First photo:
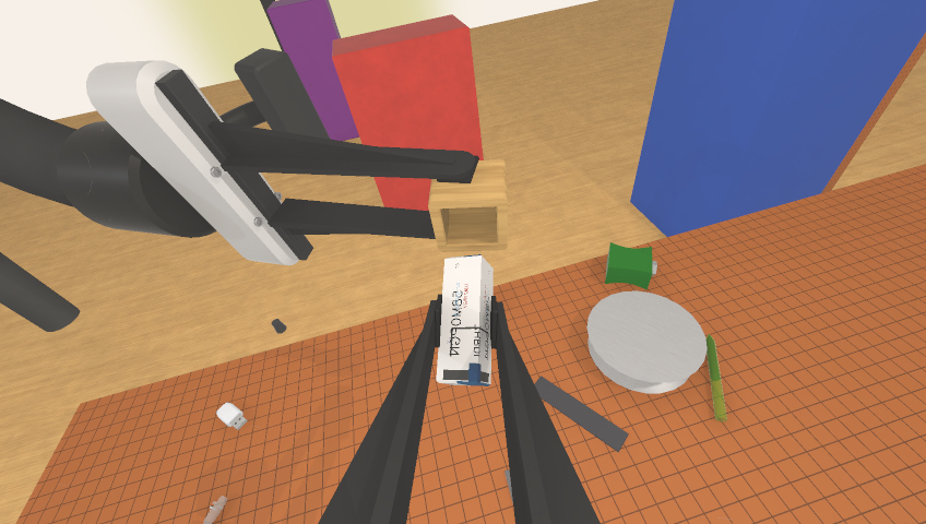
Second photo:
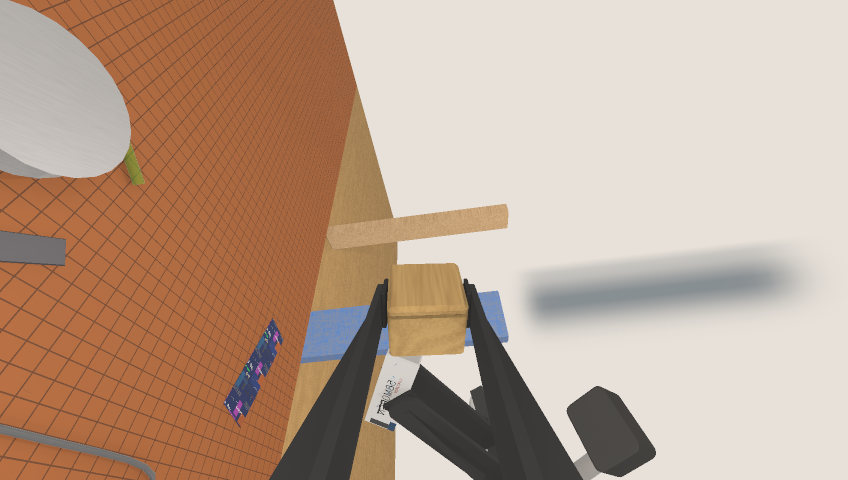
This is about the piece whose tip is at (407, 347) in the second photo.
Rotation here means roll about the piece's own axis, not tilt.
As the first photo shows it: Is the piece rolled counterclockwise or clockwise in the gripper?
counterclockwise
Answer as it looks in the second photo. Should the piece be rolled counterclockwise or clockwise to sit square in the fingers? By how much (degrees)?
counterclockwise, 21°
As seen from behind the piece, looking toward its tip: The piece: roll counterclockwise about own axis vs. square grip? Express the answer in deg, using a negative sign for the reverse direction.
21
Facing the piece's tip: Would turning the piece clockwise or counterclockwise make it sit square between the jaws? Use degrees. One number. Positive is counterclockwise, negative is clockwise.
21
